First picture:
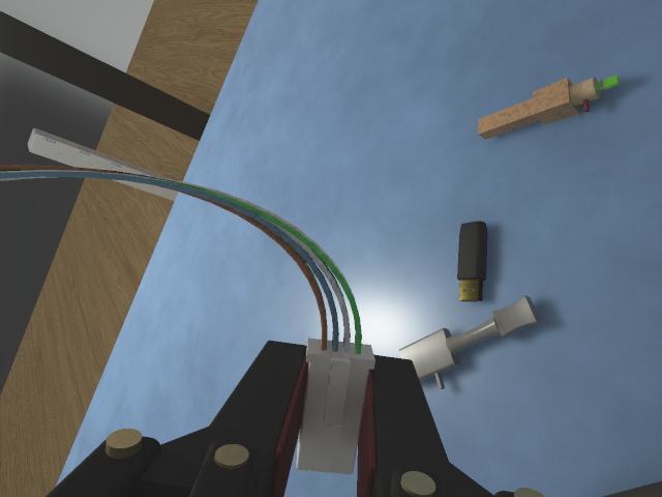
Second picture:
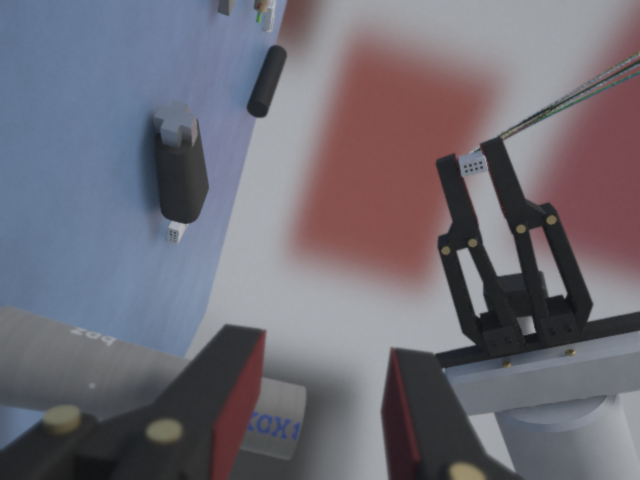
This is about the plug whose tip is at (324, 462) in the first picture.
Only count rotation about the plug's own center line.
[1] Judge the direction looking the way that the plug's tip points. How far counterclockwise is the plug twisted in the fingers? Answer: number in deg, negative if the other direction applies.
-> +6
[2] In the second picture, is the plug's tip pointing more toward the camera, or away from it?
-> Toward
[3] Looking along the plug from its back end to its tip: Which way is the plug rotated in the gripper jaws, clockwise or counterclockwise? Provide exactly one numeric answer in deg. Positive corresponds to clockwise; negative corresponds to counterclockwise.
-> -6
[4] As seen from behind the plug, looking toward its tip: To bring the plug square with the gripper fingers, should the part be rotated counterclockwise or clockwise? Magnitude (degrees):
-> Clockwise, 6 deg
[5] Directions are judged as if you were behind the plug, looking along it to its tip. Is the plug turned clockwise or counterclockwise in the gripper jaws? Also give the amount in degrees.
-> Counterclockwise, 6 deg
